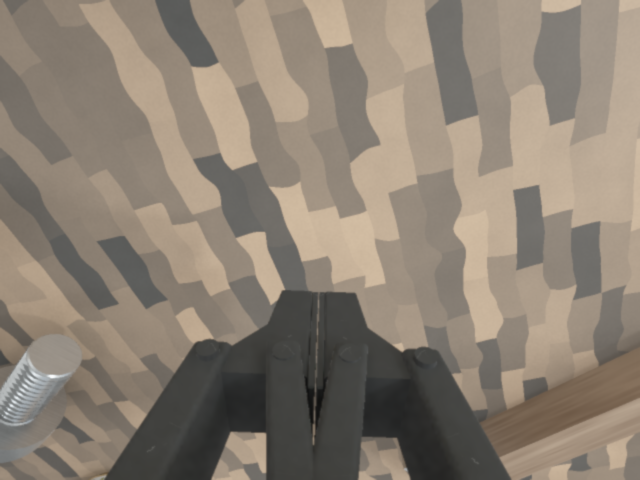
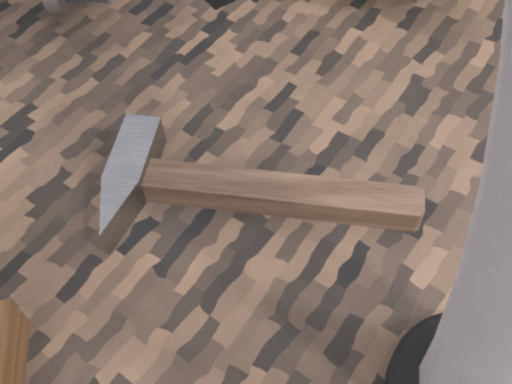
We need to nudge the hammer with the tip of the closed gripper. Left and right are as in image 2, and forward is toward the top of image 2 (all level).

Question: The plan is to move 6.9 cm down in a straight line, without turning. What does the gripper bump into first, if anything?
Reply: The table
